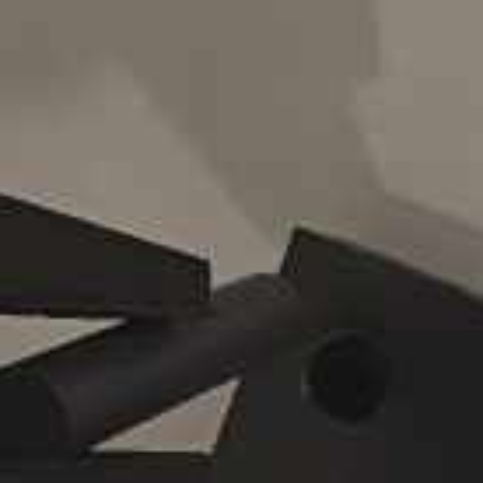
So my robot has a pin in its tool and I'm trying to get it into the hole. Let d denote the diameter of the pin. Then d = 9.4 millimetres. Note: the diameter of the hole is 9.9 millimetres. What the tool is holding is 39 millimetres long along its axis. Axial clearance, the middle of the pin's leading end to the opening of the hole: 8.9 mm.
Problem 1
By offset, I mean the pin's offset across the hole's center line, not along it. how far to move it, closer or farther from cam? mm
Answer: closer, 4.9 mm
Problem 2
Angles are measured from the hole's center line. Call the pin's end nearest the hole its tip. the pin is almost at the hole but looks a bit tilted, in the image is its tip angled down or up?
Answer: its tip is angled up.
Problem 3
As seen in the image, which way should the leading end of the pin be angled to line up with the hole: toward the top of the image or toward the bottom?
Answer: bottom
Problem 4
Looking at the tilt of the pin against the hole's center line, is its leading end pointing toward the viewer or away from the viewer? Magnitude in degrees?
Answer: away, 3°
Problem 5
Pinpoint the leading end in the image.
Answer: (267, 314)
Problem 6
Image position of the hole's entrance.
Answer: (343, 377)
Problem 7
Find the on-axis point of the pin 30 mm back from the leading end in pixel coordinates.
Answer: (91, 389)
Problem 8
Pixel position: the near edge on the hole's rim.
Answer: (382, 381)
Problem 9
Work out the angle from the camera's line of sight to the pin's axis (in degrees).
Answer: 33°
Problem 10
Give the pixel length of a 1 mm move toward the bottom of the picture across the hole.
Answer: 8.6
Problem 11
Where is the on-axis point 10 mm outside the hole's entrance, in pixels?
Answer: (296, 374)
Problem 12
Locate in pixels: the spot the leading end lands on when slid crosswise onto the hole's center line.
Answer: (302, 374)
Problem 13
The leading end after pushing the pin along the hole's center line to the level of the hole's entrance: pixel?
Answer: (310, 320)
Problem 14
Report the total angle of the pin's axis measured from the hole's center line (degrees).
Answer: 18°
